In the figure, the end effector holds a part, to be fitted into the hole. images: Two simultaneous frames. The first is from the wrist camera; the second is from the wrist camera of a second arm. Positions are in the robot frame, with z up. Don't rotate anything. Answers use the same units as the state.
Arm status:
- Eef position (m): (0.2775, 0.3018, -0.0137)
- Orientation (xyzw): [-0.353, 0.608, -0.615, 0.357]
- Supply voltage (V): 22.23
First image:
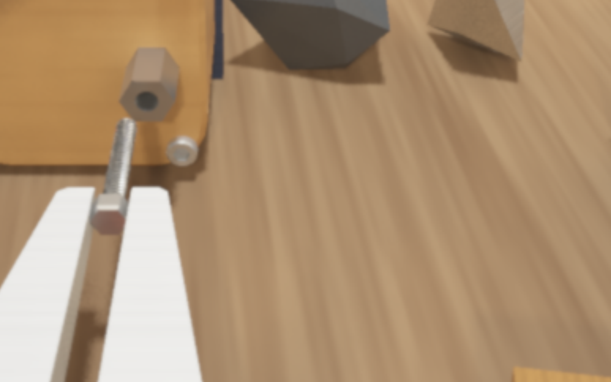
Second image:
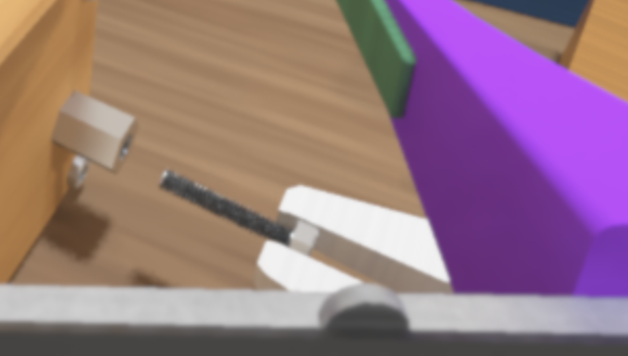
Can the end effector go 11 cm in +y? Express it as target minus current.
(0.0000, 0.1100, 0.0000)
